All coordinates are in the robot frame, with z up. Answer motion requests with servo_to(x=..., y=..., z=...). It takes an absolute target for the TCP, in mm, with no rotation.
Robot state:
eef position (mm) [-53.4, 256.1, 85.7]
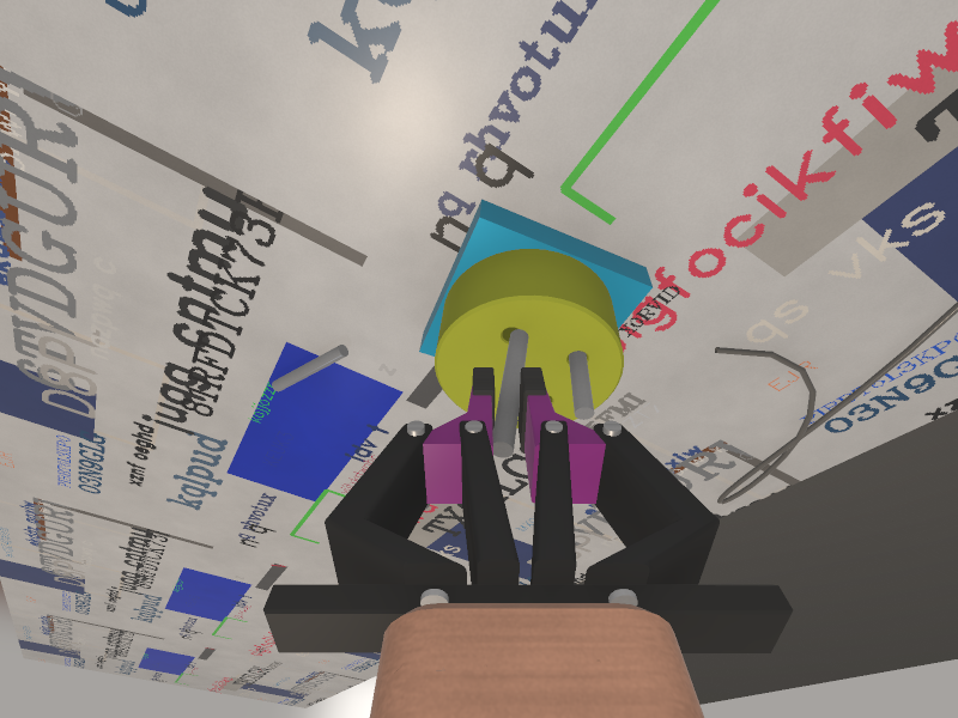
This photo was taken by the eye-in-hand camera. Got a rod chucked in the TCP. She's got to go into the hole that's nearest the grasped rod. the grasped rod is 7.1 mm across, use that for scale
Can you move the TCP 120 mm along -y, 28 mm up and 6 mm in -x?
servo_to(x=-59.4, y=136.1, z=113.7)
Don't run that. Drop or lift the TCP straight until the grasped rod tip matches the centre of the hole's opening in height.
servo_to(x=-53.4, y=256.1, z=83.2)
